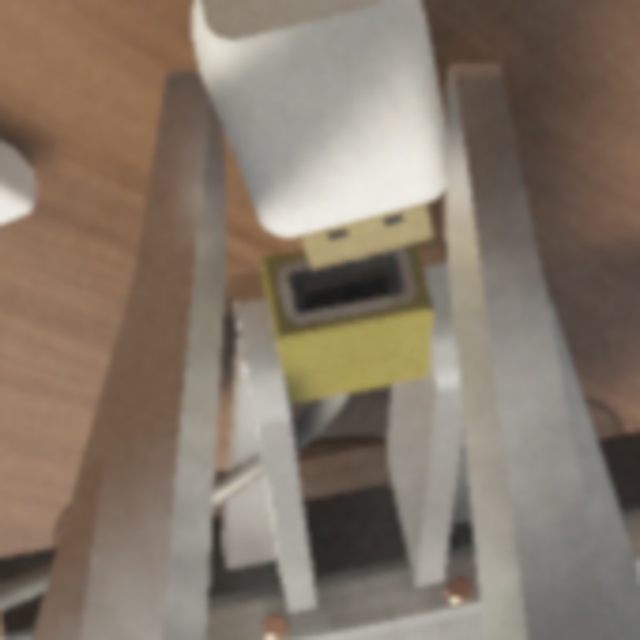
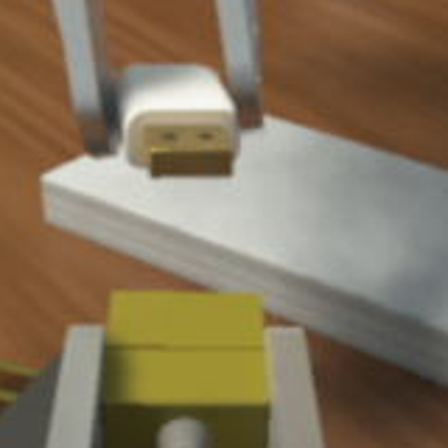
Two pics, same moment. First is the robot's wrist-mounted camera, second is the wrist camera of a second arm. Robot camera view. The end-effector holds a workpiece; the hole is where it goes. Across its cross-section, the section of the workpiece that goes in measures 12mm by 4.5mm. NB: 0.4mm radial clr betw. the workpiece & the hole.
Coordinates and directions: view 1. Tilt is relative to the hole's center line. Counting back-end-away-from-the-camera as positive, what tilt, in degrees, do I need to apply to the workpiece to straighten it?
-4 degrees
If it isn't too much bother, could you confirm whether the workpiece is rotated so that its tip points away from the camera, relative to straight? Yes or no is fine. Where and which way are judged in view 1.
No
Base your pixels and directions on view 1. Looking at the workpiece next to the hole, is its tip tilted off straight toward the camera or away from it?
Its tip is tilted off toward the camera.
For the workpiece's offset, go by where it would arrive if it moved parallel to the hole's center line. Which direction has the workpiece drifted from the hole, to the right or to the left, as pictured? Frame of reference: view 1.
It has drifted to the right.
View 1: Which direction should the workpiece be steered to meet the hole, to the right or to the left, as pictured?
It should be steered to the left.
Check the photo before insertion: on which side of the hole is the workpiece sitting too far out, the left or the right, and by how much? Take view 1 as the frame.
The right, 2 mm
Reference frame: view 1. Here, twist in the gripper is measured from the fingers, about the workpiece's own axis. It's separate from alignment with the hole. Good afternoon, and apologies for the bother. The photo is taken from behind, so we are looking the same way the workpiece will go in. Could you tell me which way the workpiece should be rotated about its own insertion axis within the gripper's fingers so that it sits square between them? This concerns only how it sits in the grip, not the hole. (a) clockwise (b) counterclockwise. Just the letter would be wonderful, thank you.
a
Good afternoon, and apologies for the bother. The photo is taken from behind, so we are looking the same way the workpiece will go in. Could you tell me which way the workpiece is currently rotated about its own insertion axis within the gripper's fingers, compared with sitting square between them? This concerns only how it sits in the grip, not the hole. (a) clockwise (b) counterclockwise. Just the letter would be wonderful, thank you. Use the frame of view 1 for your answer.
b
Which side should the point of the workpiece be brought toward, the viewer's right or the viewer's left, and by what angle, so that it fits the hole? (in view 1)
The viewer's left, 8°
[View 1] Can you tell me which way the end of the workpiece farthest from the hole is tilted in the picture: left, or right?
Left
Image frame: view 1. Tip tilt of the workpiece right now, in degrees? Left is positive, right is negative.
-8°
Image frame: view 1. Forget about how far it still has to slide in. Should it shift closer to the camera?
No
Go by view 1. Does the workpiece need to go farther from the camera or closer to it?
Farther from the camera, by 8 mm.
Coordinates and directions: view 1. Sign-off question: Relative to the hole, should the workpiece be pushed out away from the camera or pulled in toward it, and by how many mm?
Out away from the camera, 8 mm
